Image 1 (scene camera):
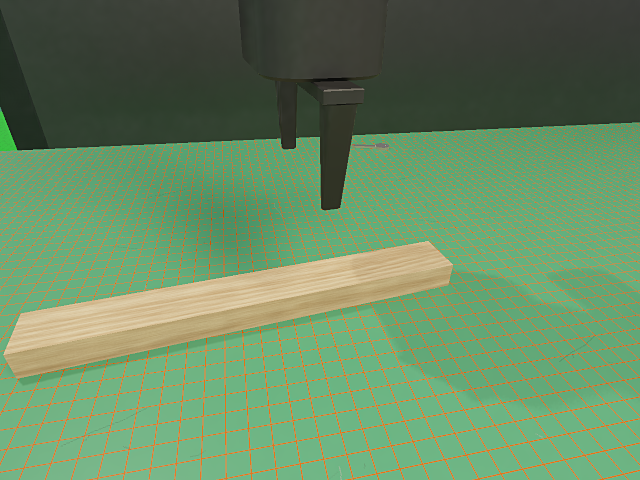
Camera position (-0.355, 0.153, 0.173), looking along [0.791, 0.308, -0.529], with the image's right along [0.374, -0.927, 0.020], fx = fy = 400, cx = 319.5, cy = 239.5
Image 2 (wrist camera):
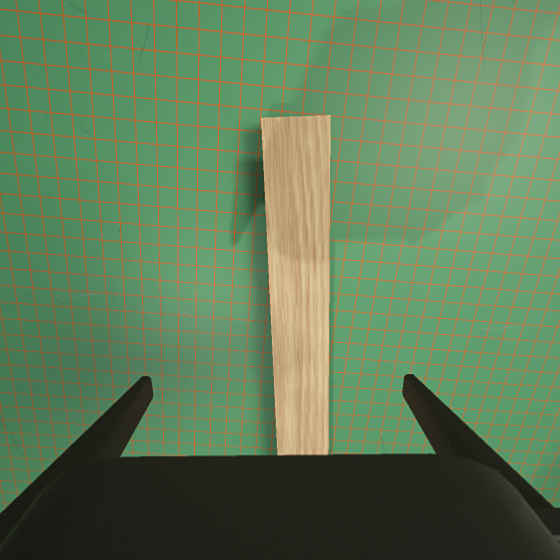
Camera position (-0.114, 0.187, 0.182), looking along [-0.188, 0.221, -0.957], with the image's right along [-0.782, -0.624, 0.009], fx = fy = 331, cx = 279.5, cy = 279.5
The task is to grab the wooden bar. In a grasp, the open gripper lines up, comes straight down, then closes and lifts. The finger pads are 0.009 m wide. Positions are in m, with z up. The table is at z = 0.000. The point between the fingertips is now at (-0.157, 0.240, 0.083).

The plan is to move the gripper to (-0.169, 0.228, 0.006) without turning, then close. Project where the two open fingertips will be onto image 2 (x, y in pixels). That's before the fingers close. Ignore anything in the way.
(231, 302) and (384, 301)

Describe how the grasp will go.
It's held firmly, and lifts cleanly.
